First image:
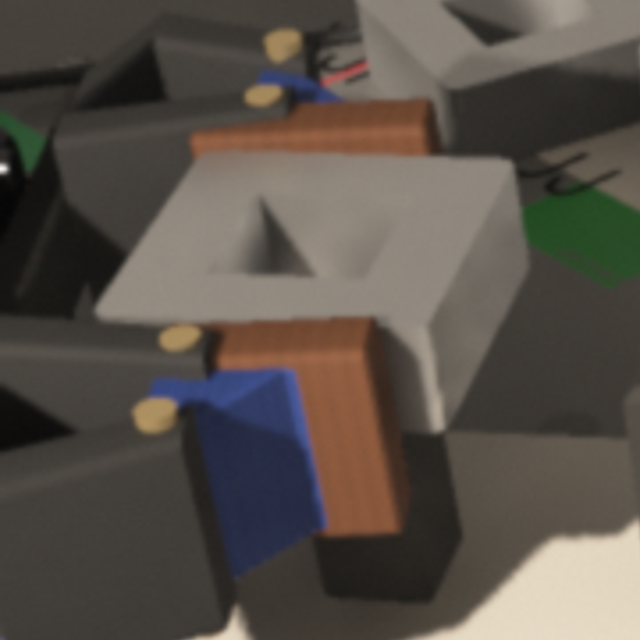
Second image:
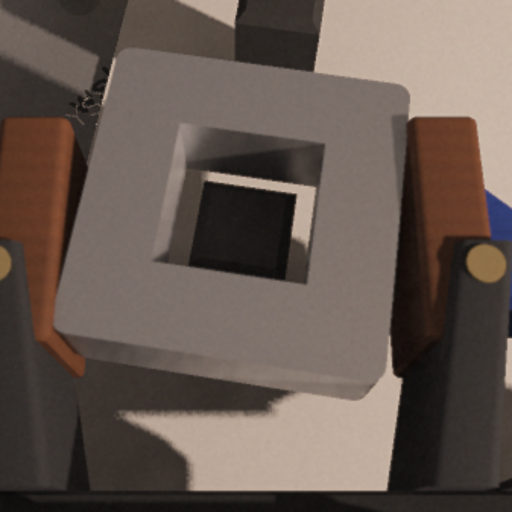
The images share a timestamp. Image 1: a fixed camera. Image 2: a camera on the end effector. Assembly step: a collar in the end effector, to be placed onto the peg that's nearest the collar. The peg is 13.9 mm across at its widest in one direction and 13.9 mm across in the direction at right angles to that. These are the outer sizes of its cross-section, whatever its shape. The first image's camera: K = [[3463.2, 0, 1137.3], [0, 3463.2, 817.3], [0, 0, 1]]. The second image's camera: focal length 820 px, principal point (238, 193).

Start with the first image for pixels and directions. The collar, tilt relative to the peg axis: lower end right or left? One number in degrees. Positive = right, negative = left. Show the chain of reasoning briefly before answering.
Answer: Lower end at (331, 339)
10 mm back along its center line: (316, 266)
If it were straight, that would be at (316, 266)
The difference has a component of 0.0 px right
At about 8.63 px/mm, that's 0.0 / 8.63 = 0.0 mm
Its tail end leans asin(0.0 / 10) = 0° that way
So: 0

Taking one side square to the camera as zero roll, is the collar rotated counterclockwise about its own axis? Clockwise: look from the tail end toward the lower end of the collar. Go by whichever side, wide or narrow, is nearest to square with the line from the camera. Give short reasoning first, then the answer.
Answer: Across its lower end, its midline runs from (173, 333) to (491, 345)
Square to the camera, that would run from (164, 367) to (495, 311)
So it's rolled about 23° clockwise
So: No

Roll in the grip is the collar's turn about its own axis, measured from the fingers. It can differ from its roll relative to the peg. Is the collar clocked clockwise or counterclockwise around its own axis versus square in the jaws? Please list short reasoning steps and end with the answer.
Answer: Across its lower end, its midline runs from (173, 333) to (491, 345)
Square in the fingers, that would run from (166, 346) to (495, 332)
So it's rolled about 9° clockwise
So: Clockwise

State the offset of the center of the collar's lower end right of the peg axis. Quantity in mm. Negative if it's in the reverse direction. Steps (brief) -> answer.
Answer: Lower end at (331, 339), peg at (351, 349)
Gap along the axis ≈ 1.2 mm
Pushed straight on, it lands at (333, 348)
Its miss has a component of 17.5 px left
Scale that way ≈ 8.48 px/mm
Offset = 17.5 / 8.48 = 2.1 mm
So: -2.1

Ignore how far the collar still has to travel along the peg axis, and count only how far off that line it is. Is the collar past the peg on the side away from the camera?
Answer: Yes
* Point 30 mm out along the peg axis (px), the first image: (306, 124)
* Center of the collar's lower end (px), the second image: (240, 239)
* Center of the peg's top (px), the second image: (243, 227)
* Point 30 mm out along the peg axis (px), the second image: (245, 130)
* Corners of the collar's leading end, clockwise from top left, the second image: (132, 97), (392, 134), (367, 403), (70, 355)
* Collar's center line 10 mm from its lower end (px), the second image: (240, 212)
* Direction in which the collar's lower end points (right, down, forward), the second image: [0.00, 0.39, 0.92]
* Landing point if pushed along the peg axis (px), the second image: (240, 241)
